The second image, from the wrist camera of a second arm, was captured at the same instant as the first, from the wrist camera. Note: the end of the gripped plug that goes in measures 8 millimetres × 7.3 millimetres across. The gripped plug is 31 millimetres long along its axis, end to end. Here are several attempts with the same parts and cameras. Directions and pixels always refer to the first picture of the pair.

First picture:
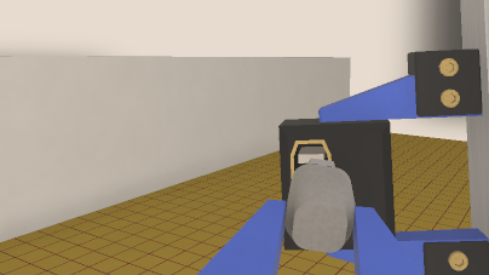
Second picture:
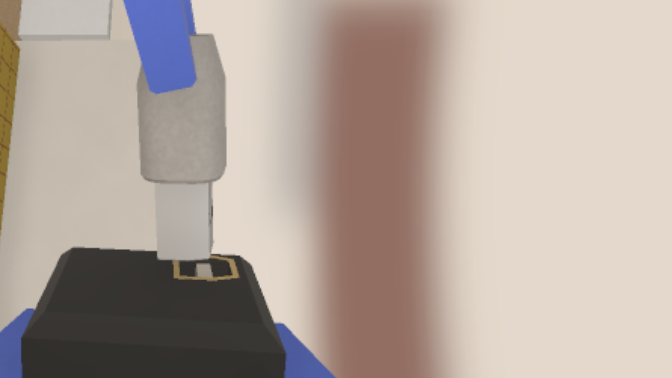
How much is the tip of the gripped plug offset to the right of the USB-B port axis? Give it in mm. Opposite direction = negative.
2.5
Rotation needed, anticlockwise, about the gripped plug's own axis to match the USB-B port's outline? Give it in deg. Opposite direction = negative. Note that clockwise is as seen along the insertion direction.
10
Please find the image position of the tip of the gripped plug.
[320, 174]
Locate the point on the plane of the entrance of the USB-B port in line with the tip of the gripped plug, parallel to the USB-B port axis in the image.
[320, 171]
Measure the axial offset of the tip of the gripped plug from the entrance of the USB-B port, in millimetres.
3.2 mm

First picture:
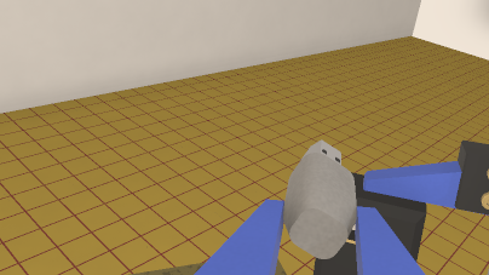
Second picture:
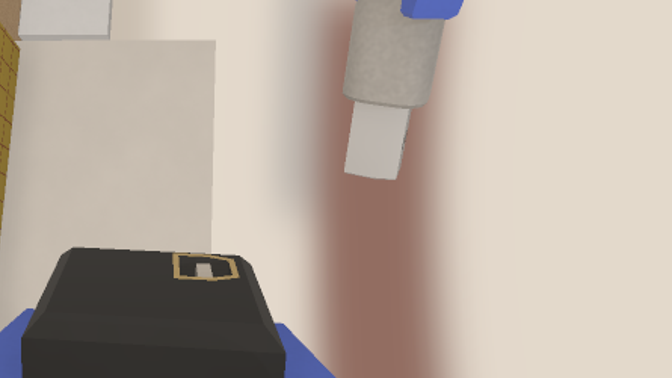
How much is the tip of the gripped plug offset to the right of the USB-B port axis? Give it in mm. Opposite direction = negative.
-11.9
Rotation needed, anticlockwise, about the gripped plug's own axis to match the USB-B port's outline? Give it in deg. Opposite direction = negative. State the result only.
26
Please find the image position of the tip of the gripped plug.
[322, 157]
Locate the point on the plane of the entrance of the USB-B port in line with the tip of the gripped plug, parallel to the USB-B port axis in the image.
[333, 135]
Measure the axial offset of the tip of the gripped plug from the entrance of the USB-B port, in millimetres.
14.6 mm
